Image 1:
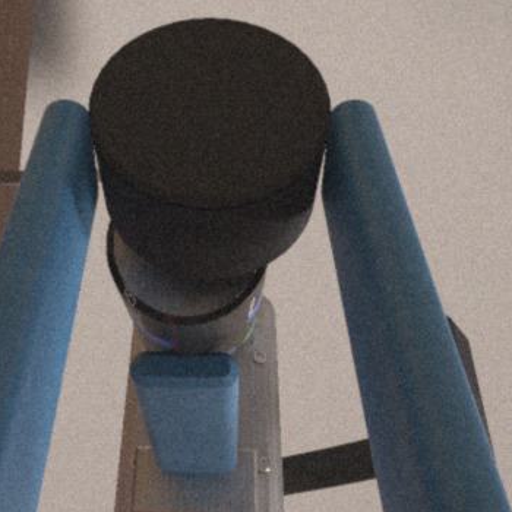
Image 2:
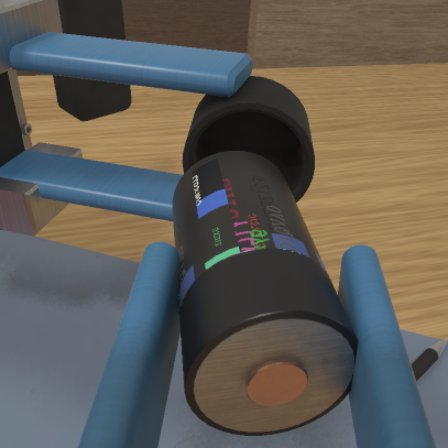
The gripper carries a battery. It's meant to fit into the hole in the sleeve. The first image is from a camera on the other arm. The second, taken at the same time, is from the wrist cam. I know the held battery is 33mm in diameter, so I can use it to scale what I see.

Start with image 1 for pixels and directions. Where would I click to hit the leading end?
(188, 238)
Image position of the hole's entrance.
(209, 179)
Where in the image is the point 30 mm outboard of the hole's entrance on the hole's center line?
(209, 257)
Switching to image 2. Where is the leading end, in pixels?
(231, 202)
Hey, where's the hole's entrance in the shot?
(248, 165)
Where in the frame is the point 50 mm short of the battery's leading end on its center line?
(264, 334)
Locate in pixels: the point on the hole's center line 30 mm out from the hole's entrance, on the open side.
(245, 222)
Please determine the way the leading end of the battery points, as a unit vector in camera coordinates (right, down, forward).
[-0.18, -0.50, 0.84]
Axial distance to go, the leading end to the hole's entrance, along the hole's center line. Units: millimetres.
14.3 mm
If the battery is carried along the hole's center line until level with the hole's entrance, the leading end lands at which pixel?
(234, 177)
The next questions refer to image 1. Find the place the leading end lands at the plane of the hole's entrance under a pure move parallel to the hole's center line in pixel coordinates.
(186, 199)
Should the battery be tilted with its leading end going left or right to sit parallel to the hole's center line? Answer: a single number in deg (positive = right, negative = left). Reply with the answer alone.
1.0
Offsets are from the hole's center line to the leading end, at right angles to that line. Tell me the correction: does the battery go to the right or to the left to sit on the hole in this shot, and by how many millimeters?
To the right, 4.5 millimeters
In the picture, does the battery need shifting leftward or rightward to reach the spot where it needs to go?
It needs shifting rightward.
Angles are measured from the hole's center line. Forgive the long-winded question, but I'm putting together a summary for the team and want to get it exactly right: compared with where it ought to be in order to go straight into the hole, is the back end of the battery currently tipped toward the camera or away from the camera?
Away
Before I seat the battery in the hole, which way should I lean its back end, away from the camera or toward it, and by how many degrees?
Toward the camera, by 10.9 degrees.
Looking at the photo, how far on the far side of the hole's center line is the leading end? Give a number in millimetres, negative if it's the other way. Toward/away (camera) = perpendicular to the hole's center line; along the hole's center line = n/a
-4.1
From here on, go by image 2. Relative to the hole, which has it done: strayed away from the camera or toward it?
away
